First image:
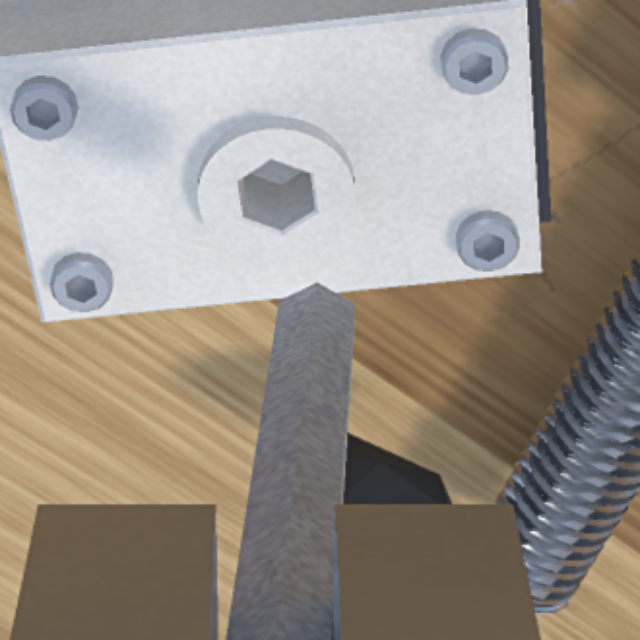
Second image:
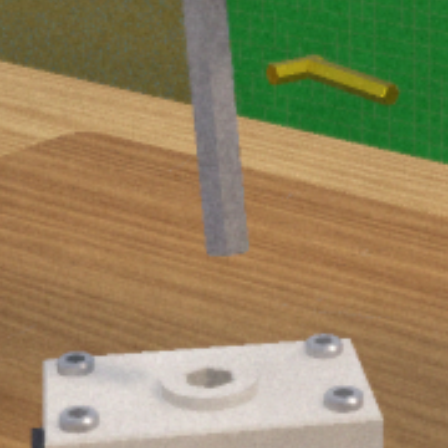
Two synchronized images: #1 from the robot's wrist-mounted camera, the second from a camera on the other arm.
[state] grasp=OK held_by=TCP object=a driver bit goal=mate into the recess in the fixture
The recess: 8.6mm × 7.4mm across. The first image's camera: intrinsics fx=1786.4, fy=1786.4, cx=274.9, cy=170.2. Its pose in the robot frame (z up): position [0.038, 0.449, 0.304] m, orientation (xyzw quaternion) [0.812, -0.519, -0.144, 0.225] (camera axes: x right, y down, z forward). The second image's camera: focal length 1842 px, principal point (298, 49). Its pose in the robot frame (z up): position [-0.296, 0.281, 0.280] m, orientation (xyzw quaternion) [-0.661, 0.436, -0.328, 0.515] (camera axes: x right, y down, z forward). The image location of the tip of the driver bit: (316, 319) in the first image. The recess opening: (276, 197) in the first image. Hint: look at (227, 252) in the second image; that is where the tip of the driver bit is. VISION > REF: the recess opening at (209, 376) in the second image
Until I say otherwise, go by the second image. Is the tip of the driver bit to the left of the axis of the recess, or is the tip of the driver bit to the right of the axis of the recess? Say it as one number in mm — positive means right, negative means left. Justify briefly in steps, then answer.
Leading end at (227, 252), recess at (209, 376)
Gap along the axis ≈ 21.5 mm
Pushed straight in, it lands at (231, 375)
Its miss has a component of 22.1 px right
Scale that way ≈ 6.09 px/mm
Offset = 22.1 / 6.09 = 3.6 mm
=> +3.6
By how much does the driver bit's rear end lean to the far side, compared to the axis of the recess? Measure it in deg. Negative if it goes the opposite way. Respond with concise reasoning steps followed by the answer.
If it were straight, the driver bit would be seen about 69° from end-on
It's seen about 79° from end-on
Its rear end leans 79 - 69 = 10° to the far side, so its leading end points to the near side
=> +10
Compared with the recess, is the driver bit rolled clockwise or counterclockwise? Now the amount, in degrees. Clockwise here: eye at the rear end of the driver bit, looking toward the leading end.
Clockwise, 7°
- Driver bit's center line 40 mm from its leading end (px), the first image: (288, 572)
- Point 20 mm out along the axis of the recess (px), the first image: (276, 313)
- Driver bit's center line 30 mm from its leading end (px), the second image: (210, 68)
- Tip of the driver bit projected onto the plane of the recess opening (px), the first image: (312, 193)
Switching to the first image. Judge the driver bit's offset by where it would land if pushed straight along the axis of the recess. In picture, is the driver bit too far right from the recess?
Yes
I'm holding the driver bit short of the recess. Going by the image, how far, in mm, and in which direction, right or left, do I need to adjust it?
3.6 mm, left
